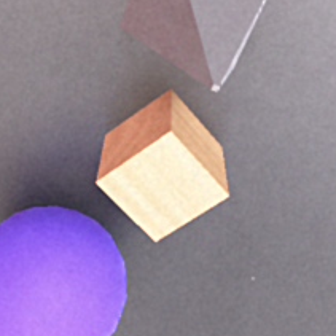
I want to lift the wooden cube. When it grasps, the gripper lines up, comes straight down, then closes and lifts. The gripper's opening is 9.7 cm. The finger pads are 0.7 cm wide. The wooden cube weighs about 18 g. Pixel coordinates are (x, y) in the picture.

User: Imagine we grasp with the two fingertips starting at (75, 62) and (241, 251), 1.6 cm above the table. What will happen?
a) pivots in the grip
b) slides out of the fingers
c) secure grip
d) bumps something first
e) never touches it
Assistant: c
